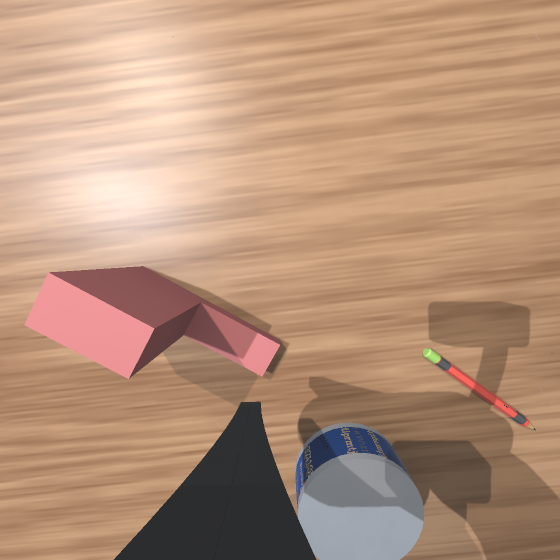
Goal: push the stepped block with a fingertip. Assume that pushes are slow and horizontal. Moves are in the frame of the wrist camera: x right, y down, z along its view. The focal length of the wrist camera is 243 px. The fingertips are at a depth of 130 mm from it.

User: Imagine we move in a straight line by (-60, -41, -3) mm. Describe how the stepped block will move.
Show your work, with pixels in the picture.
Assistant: The push goes from (251, 406) to (135, 330).
In the picture, it goes mostly left.
The center of mass is at (154, 314). Projected to the push's height, it's at (126, 326).
The push's line passes through the center of mass.
Pushing left, through the center of mass, slides it with almost no turn.
Answer: It slides along with almost no turn.

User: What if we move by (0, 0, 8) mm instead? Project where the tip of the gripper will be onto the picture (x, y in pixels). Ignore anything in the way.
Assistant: (253, 399)

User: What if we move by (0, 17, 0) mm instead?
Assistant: (251, 439)
